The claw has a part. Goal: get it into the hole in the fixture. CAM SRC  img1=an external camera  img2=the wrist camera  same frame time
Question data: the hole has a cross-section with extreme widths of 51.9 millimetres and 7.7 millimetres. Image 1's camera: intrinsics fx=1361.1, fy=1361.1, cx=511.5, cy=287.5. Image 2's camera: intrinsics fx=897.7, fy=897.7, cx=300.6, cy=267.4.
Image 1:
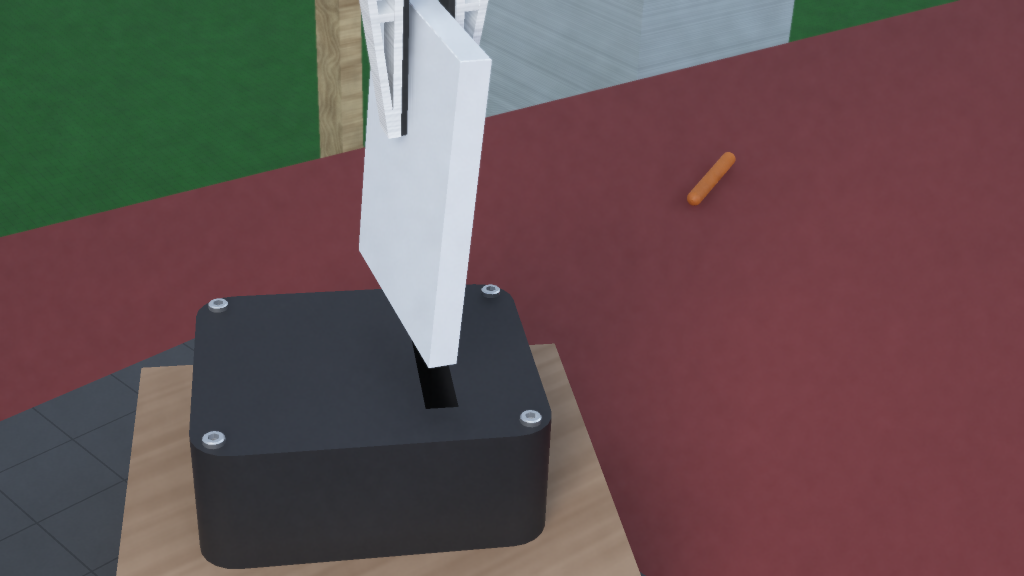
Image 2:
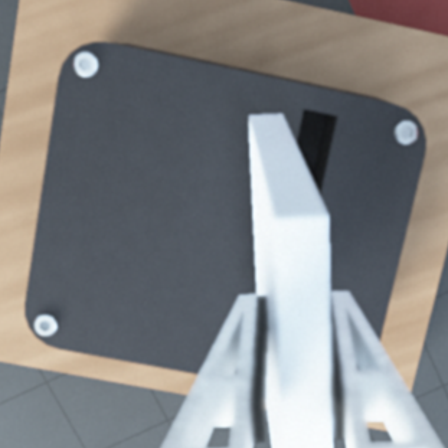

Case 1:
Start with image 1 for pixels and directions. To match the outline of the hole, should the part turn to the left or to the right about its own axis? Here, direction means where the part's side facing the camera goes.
Left
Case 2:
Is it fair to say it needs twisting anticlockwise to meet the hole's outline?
No
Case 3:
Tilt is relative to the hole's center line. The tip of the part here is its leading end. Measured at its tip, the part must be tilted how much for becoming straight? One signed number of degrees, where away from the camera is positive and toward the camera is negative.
-4°
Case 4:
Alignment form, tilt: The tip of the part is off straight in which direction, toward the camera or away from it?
The tip is off straight by 4° away from the camera.
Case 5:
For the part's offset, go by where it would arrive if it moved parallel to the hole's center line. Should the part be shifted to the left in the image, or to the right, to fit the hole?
It should be shifted to the right.
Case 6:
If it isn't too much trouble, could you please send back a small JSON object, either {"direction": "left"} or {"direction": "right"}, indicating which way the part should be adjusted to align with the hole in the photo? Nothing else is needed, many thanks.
{"direction": "right"}
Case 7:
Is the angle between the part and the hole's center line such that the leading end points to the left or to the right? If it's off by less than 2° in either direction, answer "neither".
Left
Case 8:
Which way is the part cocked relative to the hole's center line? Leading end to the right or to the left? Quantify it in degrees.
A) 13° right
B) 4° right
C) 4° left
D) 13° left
C
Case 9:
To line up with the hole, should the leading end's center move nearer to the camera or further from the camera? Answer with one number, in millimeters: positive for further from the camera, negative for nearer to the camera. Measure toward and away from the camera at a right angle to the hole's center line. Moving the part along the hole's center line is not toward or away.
+1.2
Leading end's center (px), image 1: (404, 304)
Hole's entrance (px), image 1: (429, 348)
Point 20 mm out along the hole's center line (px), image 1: (429, 277)
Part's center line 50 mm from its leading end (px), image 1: (421, 117)
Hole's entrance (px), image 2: (296, 226)
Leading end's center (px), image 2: (270, 235)
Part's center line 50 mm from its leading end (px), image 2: (290, 328)
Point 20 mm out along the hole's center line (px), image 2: (300, 245)
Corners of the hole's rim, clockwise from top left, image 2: (303, 108), (337, 116), (289, 337), (256, 331)
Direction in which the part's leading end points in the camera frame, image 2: [-0.09, -0.33, 0.94]
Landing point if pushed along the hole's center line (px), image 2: (269, 223)
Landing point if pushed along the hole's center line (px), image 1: (405, 351)
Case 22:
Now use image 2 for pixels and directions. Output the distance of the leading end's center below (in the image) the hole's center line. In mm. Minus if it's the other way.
-0.7
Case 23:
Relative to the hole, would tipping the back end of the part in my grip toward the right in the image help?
No
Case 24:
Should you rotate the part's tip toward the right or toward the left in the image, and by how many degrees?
Toward the right, 3°
